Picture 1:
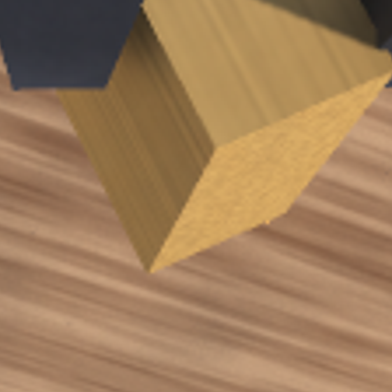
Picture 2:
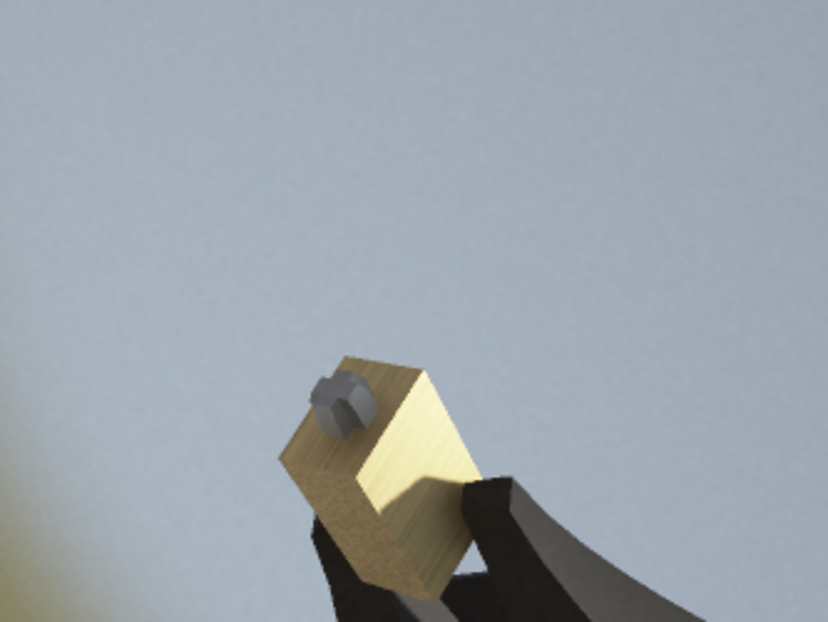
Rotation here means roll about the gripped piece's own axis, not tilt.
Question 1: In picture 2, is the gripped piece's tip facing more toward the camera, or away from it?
toward
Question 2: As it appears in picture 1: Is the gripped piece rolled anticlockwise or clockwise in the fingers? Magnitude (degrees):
anticlockwise, 24°
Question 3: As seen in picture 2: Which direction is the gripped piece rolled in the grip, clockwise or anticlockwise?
clockwise
